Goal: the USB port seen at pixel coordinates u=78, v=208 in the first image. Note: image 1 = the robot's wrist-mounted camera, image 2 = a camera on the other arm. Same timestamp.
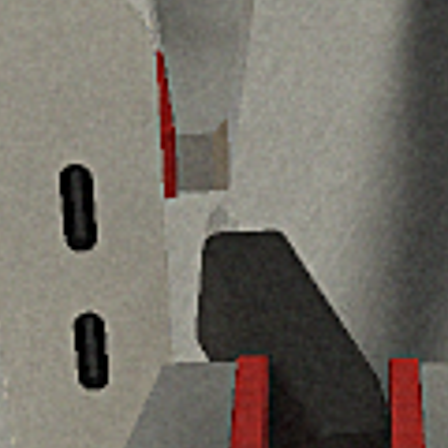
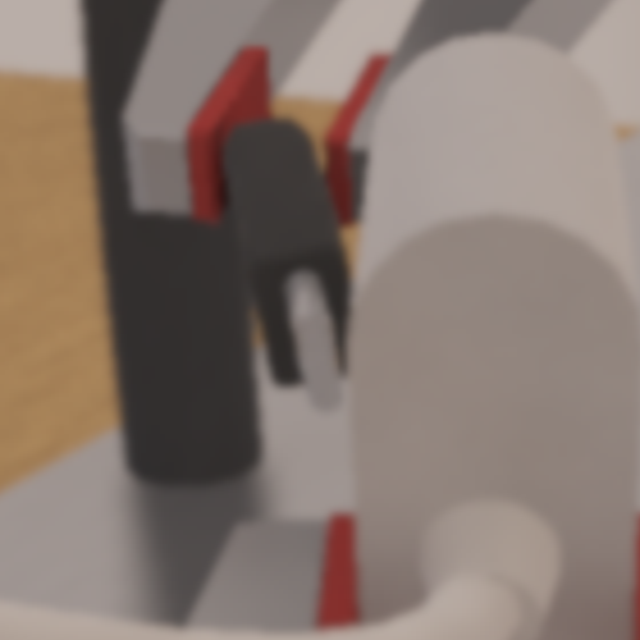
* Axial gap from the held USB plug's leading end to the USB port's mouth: 2.8 mm
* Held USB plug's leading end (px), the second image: (320, 364)
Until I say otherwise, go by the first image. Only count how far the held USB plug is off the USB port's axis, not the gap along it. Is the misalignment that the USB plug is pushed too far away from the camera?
Yes
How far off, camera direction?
3.9 mm too far from the camera.
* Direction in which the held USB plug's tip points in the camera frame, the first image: [-0.33, -0.59, 0.74]
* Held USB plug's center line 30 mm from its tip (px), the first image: (322, 428)
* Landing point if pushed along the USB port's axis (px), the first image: (214, 233)
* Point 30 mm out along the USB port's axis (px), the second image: (489, 171)
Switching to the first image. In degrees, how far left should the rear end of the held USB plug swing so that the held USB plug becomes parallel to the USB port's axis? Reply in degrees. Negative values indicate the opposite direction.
10
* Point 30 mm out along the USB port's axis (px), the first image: (89, 390)
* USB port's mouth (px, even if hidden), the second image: (489, 341)
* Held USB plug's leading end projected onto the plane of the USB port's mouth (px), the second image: (317, 383)
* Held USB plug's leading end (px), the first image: (217, 248)
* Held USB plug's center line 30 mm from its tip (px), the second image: (278, 199)
